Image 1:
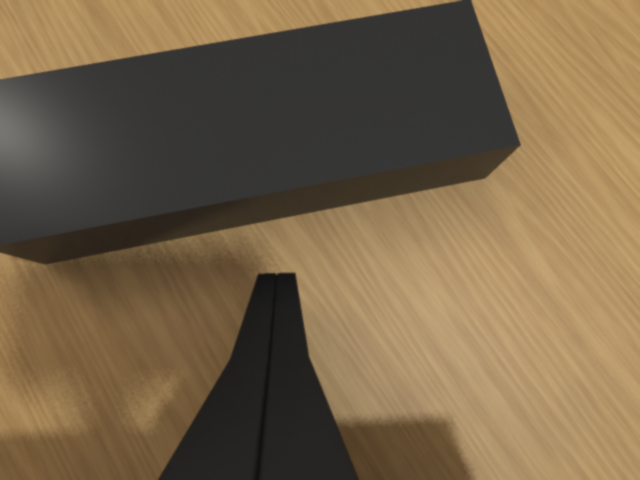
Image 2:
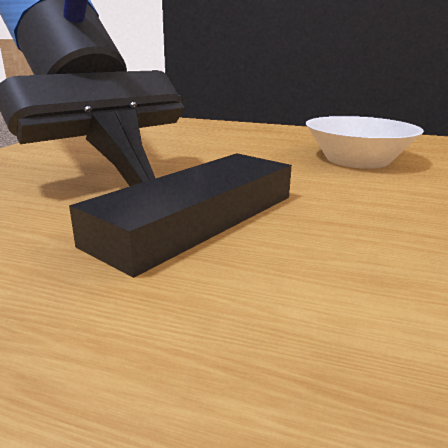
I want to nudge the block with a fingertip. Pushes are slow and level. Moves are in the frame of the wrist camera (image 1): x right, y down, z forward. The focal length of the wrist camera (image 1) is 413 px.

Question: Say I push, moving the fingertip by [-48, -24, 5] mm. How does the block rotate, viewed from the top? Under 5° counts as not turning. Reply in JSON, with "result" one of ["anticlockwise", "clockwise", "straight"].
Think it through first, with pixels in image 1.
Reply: The push goes from [279, 293] to [115, 209].
In image 1, it goes mostly left.
The center of mass is at [253, 134]. Projected to the push's height, it's at [255, 139].
The push's line passes below the center of mass.
Pushing left, below the center of mass, turns it clockwise.
Answer: {"result": "clockwise"}
